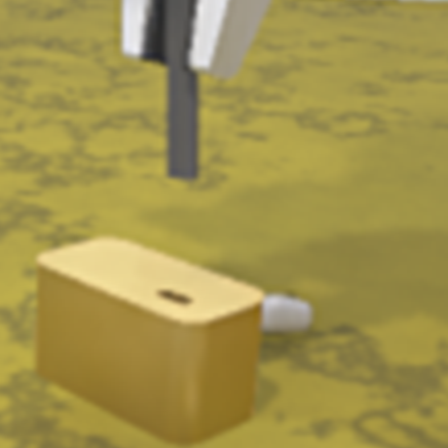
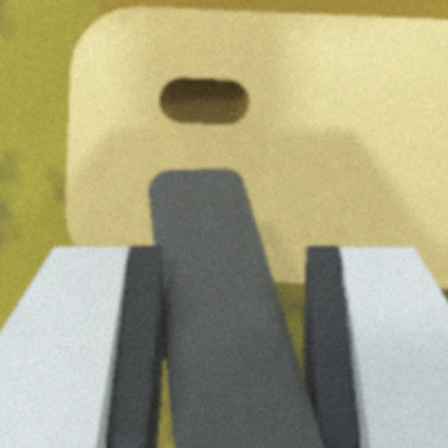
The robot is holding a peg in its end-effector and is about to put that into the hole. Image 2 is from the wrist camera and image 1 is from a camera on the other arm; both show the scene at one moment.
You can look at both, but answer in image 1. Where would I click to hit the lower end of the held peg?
(182, 177)
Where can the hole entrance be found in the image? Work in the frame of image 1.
(174, 297)
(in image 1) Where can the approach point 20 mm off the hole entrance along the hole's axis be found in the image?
(180, 210)
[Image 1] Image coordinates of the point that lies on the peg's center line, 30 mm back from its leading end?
(182, 36)
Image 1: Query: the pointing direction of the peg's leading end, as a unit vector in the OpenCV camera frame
[0.02, 0.97, 0.23]
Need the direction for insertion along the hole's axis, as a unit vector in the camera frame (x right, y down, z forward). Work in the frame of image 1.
[-0.04, 0.95, 0.30]
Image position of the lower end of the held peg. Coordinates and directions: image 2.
(196, 190)
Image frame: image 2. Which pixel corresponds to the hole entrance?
(204, 101)
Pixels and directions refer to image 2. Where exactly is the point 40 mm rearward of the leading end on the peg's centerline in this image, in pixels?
(245, 430)
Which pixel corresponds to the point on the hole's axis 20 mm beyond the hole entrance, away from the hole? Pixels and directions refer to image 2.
(199, 160)
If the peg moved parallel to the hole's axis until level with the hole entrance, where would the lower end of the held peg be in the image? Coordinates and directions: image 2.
(204, 103)
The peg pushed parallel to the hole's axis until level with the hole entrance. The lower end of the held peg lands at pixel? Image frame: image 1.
(175, 296)
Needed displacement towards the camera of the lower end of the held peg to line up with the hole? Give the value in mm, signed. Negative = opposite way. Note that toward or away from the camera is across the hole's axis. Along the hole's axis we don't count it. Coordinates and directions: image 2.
0.2
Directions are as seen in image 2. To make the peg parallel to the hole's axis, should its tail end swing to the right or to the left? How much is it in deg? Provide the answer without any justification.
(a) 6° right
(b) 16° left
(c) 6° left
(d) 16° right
c
